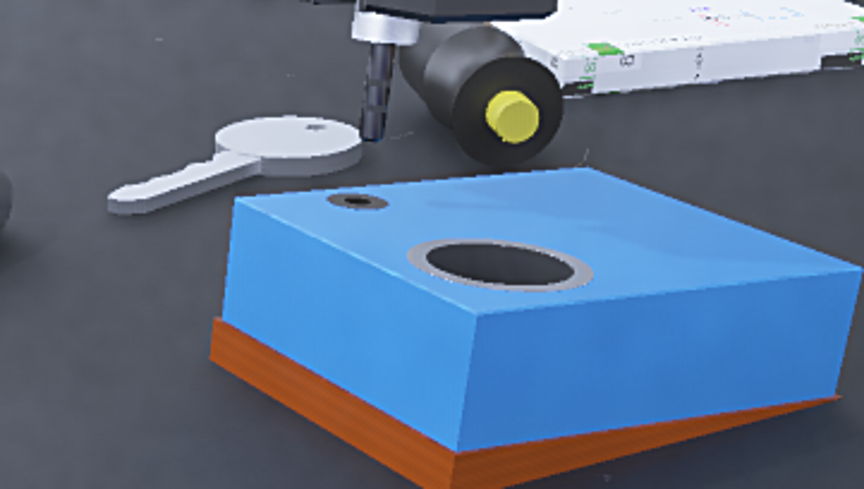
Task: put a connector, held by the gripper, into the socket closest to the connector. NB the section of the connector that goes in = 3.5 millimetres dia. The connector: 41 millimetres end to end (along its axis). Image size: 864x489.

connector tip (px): (370, 140)
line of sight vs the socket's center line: 76°
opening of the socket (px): (357, 201)
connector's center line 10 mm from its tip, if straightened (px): (379, 69)

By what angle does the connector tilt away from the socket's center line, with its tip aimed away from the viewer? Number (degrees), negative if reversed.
-4

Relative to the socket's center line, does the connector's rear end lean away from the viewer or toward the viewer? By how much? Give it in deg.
away, 4°
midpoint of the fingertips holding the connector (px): (396, 6)
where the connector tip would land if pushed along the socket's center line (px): (362, 200)
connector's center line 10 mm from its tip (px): (380, 68)
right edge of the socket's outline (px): (371, 202)
